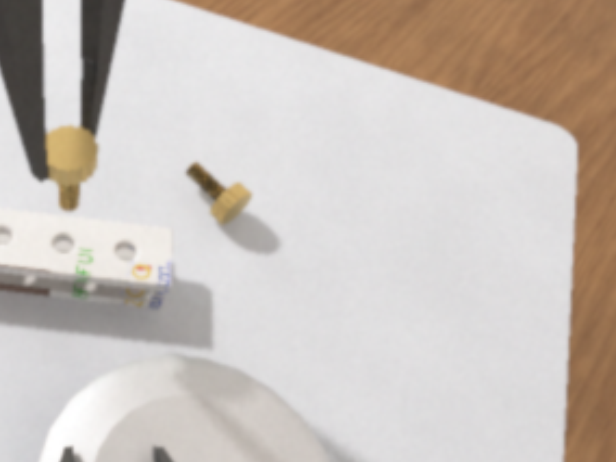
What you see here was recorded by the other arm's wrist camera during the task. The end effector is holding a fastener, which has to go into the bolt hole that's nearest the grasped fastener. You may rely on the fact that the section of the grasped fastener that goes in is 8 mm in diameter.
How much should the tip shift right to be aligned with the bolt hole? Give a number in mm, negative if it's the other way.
0

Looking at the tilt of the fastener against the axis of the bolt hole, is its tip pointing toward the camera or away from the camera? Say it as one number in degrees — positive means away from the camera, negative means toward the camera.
+1

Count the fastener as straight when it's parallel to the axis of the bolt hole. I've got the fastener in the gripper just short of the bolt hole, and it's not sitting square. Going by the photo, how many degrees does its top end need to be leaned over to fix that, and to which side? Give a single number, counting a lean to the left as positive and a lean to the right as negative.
-3°

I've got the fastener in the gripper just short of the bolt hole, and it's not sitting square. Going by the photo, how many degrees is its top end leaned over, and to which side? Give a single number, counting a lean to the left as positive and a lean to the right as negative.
3°

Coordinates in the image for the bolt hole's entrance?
(64, 243)

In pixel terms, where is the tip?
(69, 203)

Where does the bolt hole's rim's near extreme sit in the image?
(63, 252)

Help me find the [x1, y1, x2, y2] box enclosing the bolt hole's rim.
[53, 233, 75, 252]

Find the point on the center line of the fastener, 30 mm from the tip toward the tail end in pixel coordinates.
(69, 147)

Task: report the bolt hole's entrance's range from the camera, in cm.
23.6 cm

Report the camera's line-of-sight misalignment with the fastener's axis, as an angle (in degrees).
36 deg

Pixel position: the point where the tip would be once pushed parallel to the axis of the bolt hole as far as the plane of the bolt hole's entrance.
(65, 243)
